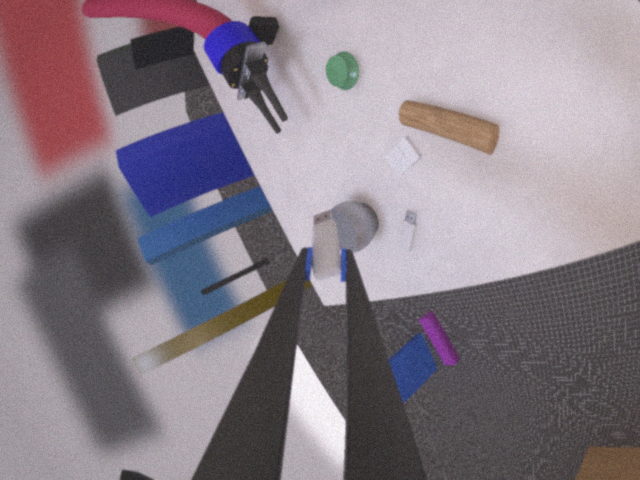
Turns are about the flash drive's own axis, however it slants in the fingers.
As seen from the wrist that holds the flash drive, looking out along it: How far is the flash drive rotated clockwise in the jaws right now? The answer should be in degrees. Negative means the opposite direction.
-25
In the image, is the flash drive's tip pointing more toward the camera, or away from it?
Away
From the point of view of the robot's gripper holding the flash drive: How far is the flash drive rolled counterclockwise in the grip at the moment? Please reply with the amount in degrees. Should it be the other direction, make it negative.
25
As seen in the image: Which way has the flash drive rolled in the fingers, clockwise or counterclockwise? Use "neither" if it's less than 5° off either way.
Counterclockwise
